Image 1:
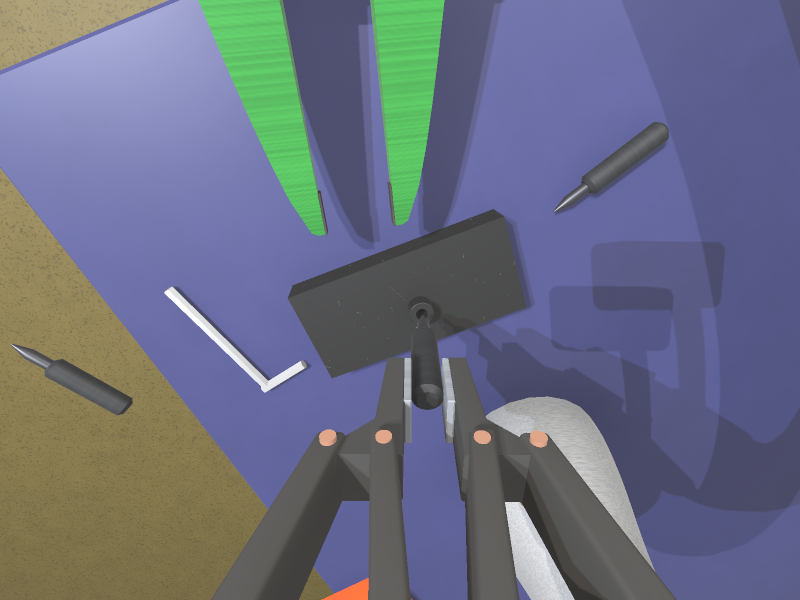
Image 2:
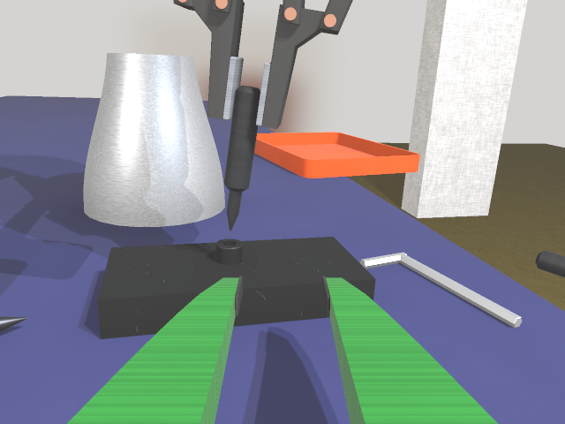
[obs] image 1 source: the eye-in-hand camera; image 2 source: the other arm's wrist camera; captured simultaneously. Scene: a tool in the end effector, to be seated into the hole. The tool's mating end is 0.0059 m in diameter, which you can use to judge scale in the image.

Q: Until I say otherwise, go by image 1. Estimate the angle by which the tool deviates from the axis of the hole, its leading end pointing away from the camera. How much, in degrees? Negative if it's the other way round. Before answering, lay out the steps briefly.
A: If it were straight, the tool would be seen about 29° from end-on
It's seen about 27° from end-on
Its tail end leans 29 - 27 = 2° nearer to the camera, so its leading end points further from the camera
Answer: 2
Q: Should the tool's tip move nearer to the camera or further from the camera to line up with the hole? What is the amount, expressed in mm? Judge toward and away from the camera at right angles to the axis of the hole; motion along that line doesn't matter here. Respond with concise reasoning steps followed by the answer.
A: Image 1: leading end at [422, 316], hole at [422, 314]
Image 2: leading end at [230, 230], hole at [229, 243]
Let g be the gap along the axis, d the offset away from image 1's camera, and s the offset to the right in image 1
s ≈ -0.1 mm
In image 1 it looks 0.9 mm out along the axis: 0.48 g + 0.88 d = 0.9
In image 2 it looks 5.9 mm out along the axis: 0.93 g + 0.36 d - 0.03 s = 5.9
Solving: g = 7.5 mm, d = -3.1 mm
Answer: 3.1 mm further
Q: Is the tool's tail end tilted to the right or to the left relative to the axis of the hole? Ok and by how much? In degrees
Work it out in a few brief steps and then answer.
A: Leading end at [422, 316]
50 mm back along its center line: [426, 375]
If it were straight, that would be at [441, 375]
The difference has a component of 14.8 px to the left
At about 2.61 px/mm, that's 14.8 / 2.61 = 5.7 mm
Its tail end leans asin(5.7 / 50) = 7° that way, so its leading end points to the right
Answer: 7° left
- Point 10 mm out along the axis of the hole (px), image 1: [424, 323]
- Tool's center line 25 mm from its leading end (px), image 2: [237, 178]
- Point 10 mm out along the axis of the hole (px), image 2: [229, 223]
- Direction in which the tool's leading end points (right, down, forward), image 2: [-0.16, 0.94, 0.31]
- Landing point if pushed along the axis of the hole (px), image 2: [230, 245]
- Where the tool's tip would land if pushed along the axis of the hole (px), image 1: [420, 309]
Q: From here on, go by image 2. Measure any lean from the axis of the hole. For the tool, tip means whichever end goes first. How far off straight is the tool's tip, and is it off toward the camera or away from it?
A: 2°, away from the camera
